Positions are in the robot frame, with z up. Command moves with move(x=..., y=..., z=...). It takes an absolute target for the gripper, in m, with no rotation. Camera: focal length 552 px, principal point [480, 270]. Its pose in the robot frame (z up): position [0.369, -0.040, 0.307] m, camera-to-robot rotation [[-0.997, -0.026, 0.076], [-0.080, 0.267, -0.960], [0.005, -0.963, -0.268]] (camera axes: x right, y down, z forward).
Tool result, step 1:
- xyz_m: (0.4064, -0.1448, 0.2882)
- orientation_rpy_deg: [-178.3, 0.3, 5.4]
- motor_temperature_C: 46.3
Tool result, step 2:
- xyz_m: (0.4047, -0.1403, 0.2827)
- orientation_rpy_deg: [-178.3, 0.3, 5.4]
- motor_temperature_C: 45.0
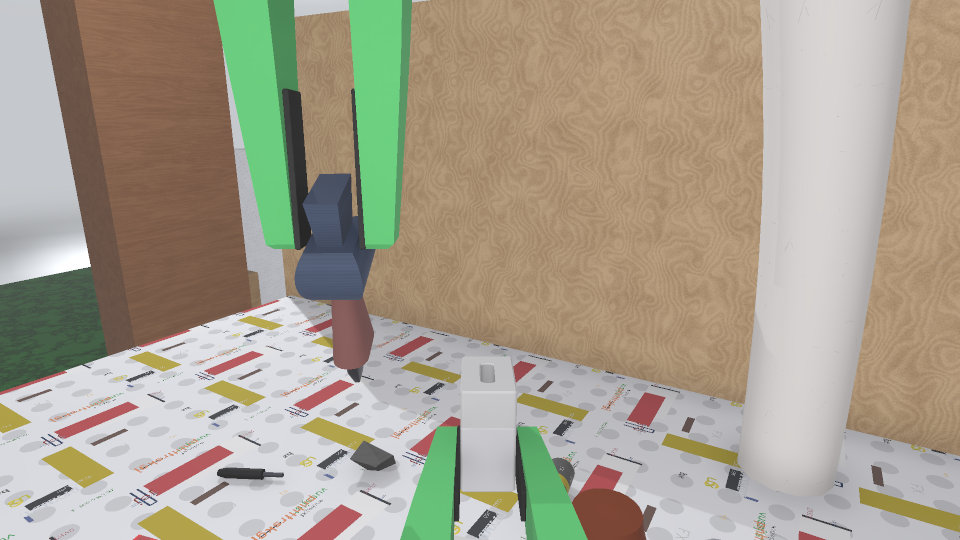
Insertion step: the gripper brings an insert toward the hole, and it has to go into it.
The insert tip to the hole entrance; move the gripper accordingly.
move(x=0.3761, y=-0.1540, z=0.2778)

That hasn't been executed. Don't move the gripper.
move(x=0.4047, y=-0.1403, z=0.2827)

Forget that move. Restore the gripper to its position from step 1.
move(x=0.4064, y=-0.1448, z=0.2882)
